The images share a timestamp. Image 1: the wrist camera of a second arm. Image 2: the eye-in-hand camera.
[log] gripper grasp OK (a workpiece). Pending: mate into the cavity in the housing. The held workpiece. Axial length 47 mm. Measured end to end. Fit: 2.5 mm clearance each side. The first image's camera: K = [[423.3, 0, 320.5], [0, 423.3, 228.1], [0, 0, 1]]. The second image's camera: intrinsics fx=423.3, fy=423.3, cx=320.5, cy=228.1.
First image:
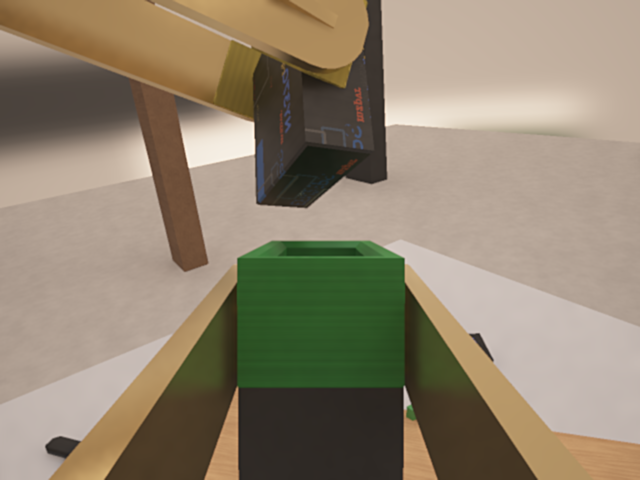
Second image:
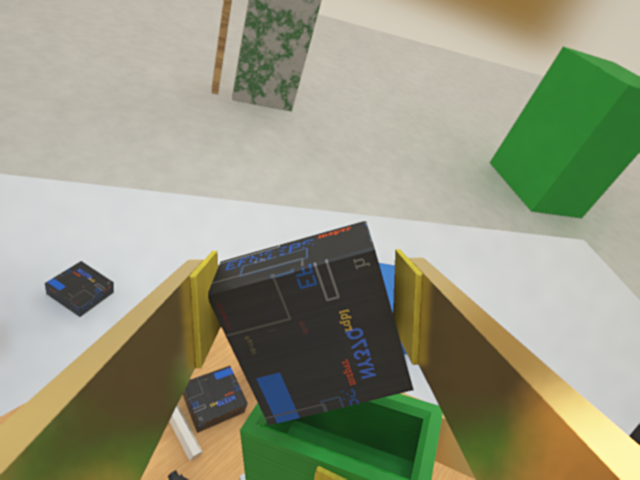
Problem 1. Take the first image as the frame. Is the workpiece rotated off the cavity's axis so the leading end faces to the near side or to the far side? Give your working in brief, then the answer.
If it were straight, the workpiece would be seen about 94° from end-on
It's seen about 111° from end-on
Its tail end leans 111 - 94 = 17° to the far side, so its leading end points to the near side
Answer: near side
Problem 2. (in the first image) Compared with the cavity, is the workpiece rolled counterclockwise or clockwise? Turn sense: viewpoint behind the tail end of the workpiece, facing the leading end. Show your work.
Across its leading end, its midline runs from (278, 180) to (334, 185)
Matched to the cavity, that would run from (277, 184) to (336, 180)
So it's rolled about 24° counterclockwise
Answer: counterclockwise
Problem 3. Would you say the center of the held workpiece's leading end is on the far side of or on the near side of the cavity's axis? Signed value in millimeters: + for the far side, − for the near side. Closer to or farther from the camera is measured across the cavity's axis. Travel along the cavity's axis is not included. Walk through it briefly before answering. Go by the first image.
The first image: leading end at (307, 182), cavity at (320, 247)
The second image: leading end at (338, 386), cavity at (344, 418)
Let g be the gap along the axis, d the offset away from the first image's camera, and s the offset to the right in the first image
s ≈ -3.7 mm
In the first image it looks 17.4 mm out along the axis: 1.0 g + 0.07 d = 17.4
In the second image it looks -2.3 mm across the axis (right is positive): -0.96 d + 0.26 s = -2.3
Solving: g = 17.3 mm, d = 1.4 mm
Answer: +1.4
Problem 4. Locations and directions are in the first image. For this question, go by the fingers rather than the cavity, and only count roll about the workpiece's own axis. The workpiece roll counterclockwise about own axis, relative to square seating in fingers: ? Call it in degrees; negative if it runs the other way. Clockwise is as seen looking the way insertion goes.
-1
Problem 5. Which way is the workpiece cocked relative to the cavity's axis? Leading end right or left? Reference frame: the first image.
right
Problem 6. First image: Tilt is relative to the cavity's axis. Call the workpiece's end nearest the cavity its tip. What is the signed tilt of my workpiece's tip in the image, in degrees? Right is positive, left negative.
3°
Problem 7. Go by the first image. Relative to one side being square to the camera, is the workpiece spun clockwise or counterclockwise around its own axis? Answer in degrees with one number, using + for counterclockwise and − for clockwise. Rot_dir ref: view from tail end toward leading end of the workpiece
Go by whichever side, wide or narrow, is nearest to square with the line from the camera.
+22
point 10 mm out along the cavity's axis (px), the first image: (320, 210)
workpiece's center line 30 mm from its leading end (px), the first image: (301, 86)
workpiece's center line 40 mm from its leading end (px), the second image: (298, 277)
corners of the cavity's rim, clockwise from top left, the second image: (292, 373), (424, 414), (411, 475), (263, 421)
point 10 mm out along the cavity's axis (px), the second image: (346, 396)
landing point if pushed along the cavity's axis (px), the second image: (337, 425)
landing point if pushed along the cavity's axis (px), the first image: (307, 246)
